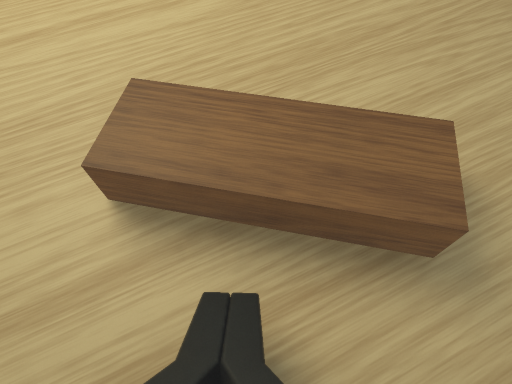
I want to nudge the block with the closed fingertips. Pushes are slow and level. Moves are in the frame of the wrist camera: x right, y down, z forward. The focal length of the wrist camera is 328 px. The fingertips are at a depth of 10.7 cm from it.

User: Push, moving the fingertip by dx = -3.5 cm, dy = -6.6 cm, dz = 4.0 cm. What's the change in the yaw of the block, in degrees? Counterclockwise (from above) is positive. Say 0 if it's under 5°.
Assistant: -25
